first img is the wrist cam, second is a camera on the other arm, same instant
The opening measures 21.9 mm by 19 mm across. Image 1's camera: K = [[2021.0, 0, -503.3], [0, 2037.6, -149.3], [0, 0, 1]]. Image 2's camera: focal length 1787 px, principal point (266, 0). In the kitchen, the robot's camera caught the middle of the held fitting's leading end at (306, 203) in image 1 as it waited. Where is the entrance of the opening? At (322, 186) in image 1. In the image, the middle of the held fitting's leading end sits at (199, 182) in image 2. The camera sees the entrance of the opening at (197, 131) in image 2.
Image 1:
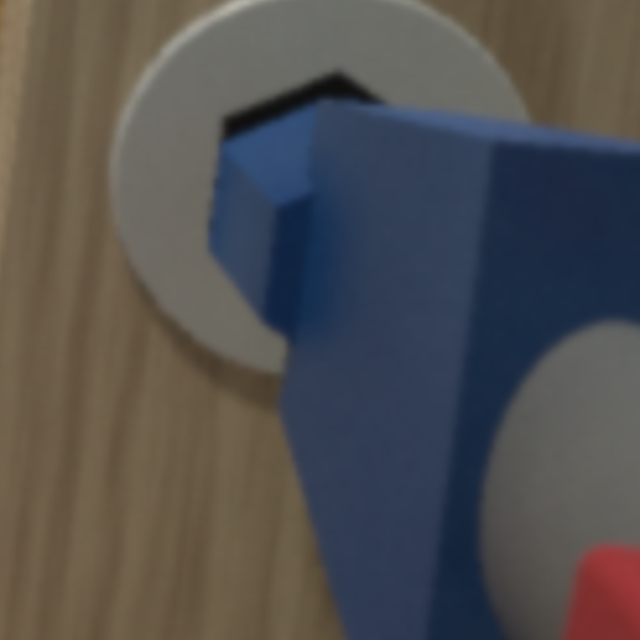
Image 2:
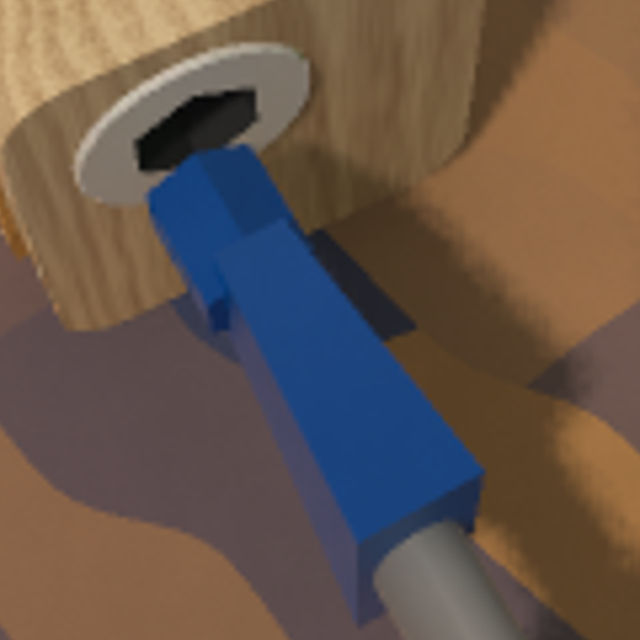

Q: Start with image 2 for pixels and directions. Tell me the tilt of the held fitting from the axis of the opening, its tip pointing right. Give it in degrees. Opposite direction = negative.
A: -2
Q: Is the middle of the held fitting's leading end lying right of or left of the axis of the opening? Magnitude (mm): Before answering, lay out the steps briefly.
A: Tip at (199, 182), opening at (197, 131)
Gap along the axis ≈ 7.6 mm
Pushed straight in, it lands at (176, 139)
Its miss has a component of 22.2 px left
Scale that way ≈ 7.0 px/mm
Offset = 22.2 / 7.0 = 3.2 mm
Answer: Left, 3.2 mm
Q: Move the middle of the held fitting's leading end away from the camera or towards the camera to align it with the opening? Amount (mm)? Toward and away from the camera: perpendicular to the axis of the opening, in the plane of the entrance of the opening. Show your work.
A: Image 2: tip at (199, 182), opening at (197, 131)
Image 1: tip at (306, 203), opening at (322, 186)
Let g be the gap along the axis, d the offset away from image 2's camera, and s the offset to the right in image 2
s ≈ -3.2 mm
In image 2 it looks 6.5 mm out along the axis: 0.9 g + 0.43 d = 6.5
In image 1 it looks 0.4 mm out along the axis: 0.37 g + 0.76 d + 0.54 s = 0.4
Solving: g = 7.7 mm, d = -0.9 mm
Answer: Away, 0.9 mm
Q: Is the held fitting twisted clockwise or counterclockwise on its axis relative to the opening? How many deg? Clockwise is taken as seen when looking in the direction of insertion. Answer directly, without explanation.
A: 0°
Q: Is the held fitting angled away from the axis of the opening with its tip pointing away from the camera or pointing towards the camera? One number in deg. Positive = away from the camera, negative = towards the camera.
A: 1
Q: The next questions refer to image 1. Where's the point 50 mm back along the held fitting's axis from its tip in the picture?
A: (532, 438)
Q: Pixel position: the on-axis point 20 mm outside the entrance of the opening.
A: (384, 263)
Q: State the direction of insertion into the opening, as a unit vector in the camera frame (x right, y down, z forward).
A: [0.15, -0.15, 0.98]
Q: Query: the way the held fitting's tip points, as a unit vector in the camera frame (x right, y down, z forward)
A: [0.11, -0.12, 0.99]
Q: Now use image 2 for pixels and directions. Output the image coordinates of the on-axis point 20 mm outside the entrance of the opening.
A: (258, 246)
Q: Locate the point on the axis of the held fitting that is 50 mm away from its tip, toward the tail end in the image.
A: (378, 490)
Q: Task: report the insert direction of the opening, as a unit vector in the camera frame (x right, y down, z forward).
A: [-0.44, -0.77, 0.47]
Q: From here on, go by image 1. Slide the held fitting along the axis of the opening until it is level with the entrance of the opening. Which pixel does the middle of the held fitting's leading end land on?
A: (286, 176)
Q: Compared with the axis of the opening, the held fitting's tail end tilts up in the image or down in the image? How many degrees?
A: Up, 2°
